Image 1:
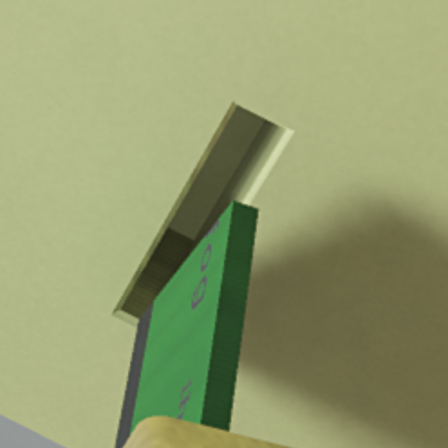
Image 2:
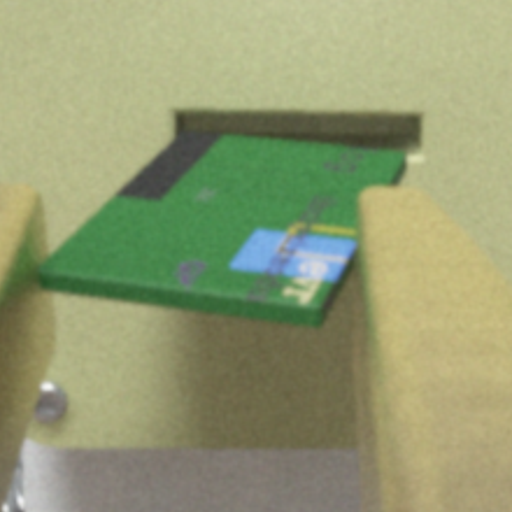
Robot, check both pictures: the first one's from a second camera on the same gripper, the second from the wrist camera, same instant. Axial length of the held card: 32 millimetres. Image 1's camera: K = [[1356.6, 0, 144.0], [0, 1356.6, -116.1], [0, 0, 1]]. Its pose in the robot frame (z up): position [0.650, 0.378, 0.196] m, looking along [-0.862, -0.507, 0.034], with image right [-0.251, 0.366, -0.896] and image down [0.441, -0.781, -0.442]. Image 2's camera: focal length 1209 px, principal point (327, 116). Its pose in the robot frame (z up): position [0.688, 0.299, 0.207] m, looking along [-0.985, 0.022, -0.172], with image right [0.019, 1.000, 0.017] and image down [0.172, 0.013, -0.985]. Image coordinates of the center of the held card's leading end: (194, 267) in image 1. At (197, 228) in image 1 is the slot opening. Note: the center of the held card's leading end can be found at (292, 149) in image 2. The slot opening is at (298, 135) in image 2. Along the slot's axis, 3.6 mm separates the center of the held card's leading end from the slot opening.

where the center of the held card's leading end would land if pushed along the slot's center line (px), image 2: (293, 143)
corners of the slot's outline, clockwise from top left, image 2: (173, 113), (423, 116), (422, 156), (173, 153)
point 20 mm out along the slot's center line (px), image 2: (297, 177)
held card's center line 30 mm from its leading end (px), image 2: (182, 286)
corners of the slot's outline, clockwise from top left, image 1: (236, 108), (285, 133), (162, 335), (118, 313)
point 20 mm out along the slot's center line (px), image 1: (136, 413)
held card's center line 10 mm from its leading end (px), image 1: (175, 384)

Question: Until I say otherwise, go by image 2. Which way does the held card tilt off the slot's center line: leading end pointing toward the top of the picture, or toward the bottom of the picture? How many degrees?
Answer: up, 10°
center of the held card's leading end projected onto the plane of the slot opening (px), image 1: (203, 237)
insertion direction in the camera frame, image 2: [-0.02, -0.17, 0.98]

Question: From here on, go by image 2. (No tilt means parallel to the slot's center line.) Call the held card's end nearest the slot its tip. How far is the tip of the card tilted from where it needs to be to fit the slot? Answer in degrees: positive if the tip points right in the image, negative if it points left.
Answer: +17°

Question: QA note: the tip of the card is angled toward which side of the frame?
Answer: Right

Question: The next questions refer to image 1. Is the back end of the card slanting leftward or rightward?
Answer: It slants rightward.

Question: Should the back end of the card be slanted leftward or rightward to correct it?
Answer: It should be slanted leftward.
